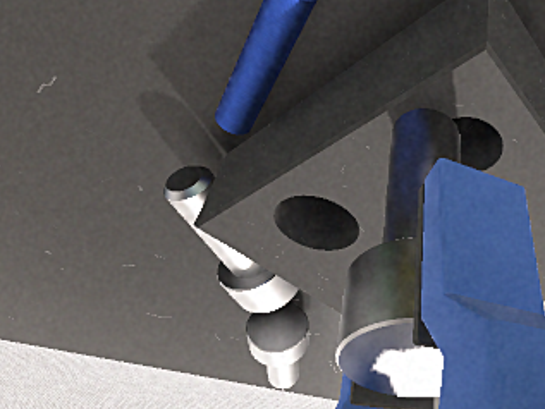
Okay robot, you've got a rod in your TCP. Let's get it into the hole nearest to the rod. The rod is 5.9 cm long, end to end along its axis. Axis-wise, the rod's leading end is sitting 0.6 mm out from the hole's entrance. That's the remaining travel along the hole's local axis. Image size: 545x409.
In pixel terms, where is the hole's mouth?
(467,146)

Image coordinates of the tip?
(425,131)

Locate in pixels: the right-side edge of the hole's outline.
(502,150)

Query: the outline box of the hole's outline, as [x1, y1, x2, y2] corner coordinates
[431, 116, 503, 173]

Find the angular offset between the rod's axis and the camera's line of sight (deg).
37.7

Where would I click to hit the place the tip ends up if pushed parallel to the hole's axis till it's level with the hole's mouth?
(426,130)

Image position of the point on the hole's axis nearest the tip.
(467,148)

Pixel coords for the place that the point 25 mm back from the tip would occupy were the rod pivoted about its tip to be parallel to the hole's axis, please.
(414,211)

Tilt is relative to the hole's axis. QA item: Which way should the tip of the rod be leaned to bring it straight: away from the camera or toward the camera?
The tip should be leaned 1.7° toward the camera.

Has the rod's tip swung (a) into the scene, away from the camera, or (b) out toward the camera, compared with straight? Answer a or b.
a

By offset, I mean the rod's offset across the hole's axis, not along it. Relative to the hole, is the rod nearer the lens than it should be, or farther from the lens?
Nearer

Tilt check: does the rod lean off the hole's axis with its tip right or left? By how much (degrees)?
4.3 degrees left
